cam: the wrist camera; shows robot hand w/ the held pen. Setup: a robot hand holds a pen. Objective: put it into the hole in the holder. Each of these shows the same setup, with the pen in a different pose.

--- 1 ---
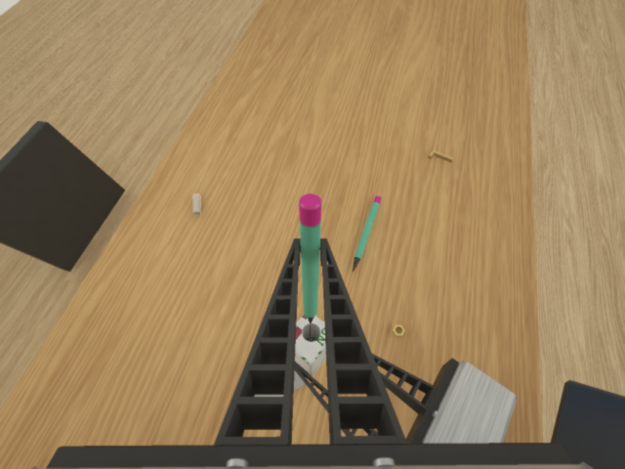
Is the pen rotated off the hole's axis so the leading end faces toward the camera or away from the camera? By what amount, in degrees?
0°
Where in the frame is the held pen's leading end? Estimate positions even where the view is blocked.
(310, 323)
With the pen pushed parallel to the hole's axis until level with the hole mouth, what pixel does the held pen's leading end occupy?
(310, 325)

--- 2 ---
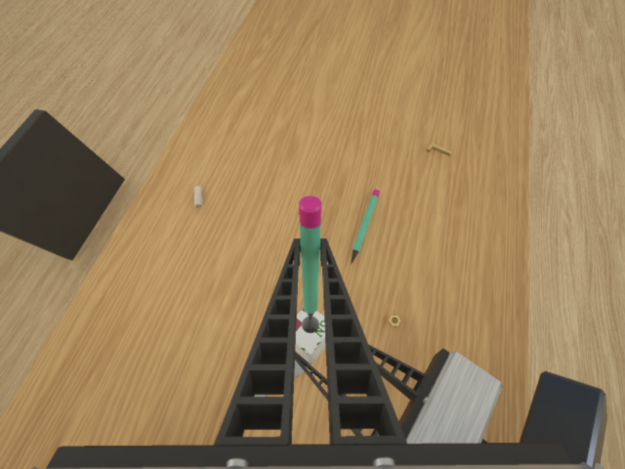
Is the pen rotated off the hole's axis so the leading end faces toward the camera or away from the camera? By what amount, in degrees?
0°
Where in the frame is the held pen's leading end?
(310, 318)
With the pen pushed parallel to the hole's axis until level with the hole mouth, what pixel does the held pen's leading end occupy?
(310, 324)

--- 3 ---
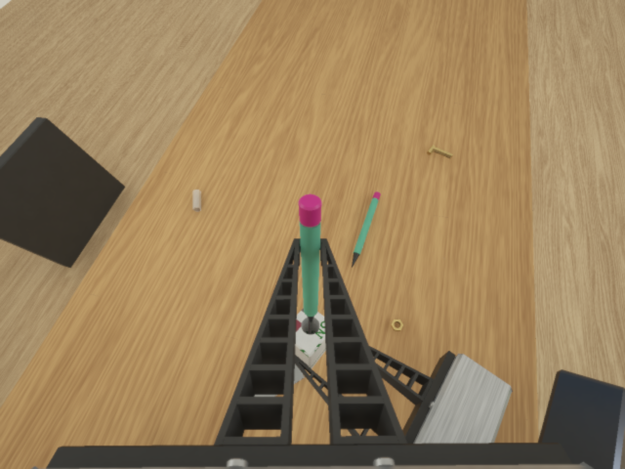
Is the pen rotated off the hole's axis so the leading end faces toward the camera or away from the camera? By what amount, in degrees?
0°
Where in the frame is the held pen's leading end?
(310, 322)
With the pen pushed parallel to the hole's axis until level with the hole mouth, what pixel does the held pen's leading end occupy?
(310, 323)

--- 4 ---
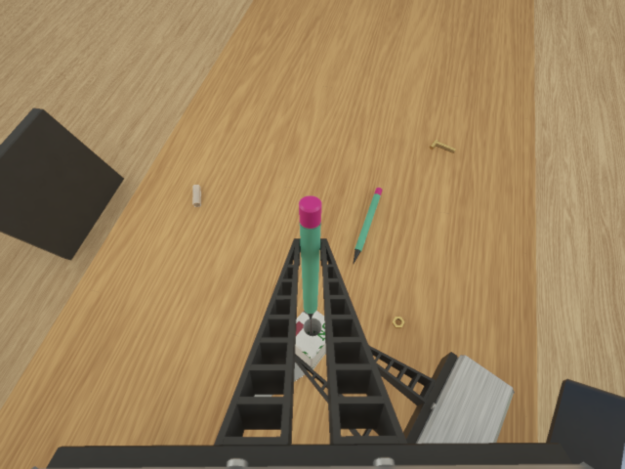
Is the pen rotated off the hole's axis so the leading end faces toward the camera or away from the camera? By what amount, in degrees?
0°
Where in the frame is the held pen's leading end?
(310, 318)
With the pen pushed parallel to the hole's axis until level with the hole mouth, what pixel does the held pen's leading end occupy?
(310, 320)

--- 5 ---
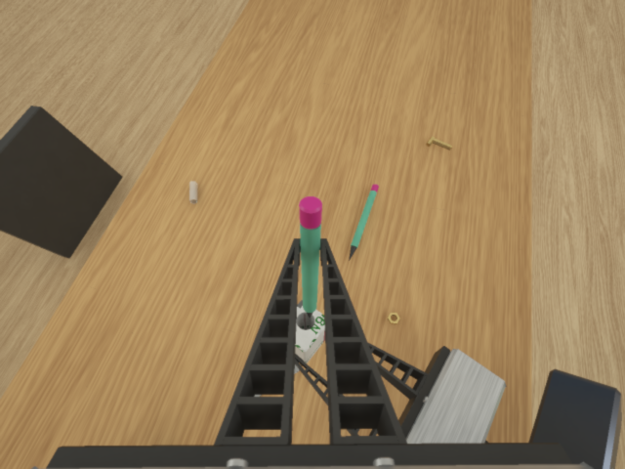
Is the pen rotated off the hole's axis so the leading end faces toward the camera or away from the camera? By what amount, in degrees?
0°
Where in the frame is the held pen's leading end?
(309, 317)
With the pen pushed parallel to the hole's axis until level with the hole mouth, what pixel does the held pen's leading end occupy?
(309, 317)

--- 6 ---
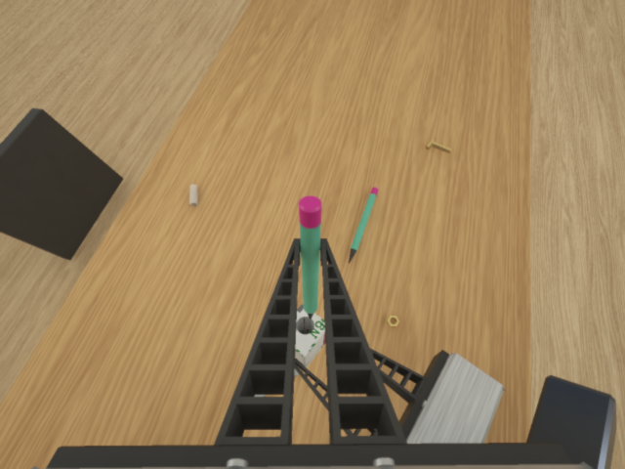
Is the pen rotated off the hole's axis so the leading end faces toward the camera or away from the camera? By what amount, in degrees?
0°
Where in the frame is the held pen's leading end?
(310, 318)
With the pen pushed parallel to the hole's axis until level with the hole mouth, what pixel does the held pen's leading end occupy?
(310, 320)
